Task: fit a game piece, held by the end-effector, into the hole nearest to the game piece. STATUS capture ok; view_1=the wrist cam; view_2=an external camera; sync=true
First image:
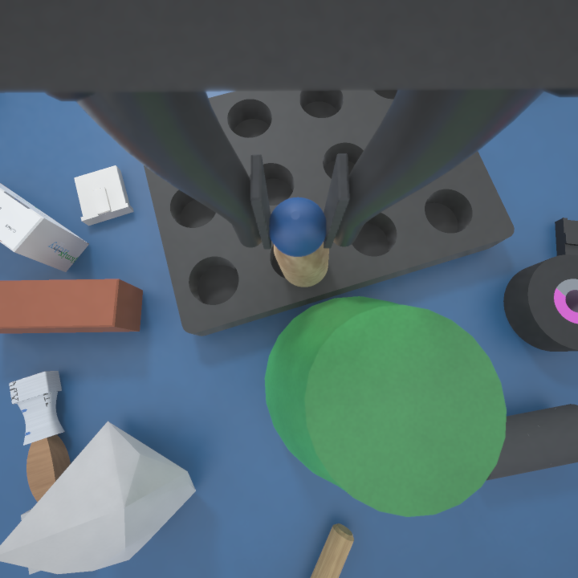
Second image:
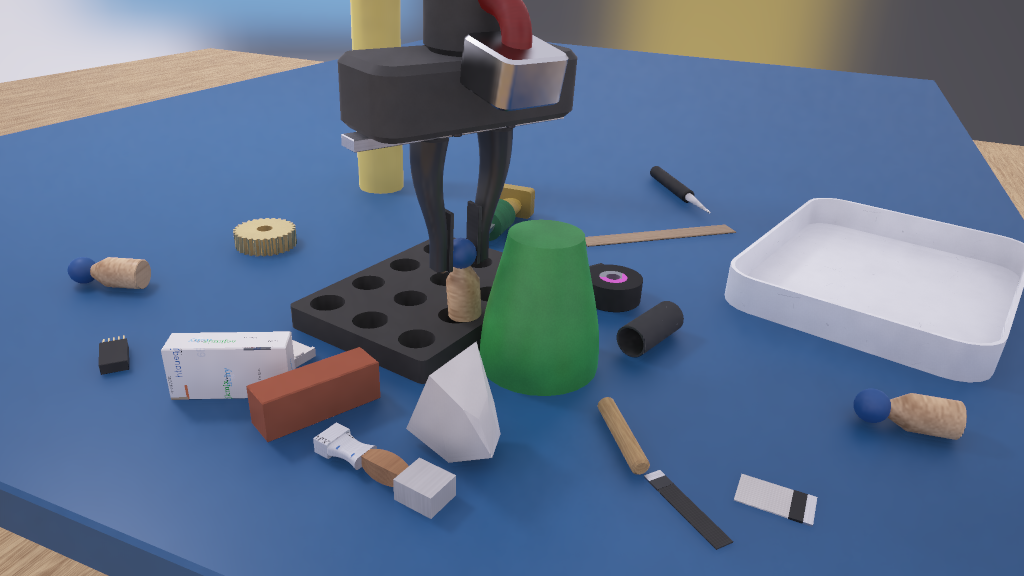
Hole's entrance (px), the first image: (294,256)
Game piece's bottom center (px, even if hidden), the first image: (304,264)
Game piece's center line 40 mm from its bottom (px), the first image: (297,227)
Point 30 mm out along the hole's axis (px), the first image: (295,229)
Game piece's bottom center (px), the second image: (465,314)
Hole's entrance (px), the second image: (455,314)
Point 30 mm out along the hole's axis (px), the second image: (455,269)
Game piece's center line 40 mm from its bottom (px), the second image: (461,253)
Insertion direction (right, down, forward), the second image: [-0.04, 0.89, 0.45]
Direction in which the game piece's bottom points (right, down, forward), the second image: [0.02, 0.86, 0.50]
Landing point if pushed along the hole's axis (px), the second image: (465,315)
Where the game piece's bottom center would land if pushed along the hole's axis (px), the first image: (304,265)

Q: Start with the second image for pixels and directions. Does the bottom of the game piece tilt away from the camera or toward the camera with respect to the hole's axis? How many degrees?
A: Away, 3°

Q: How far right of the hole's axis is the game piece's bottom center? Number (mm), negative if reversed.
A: 5.6

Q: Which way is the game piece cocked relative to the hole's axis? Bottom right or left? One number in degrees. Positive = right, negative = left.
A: 4

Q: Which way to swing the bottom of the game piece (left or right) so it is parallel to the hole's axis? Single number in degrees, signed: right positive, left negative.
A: -4

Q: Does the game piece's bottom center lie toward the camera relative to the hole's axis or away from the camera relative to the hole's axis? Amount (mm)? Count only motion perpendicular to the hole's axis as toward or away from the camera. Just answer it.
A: Toward, 0.6 mm
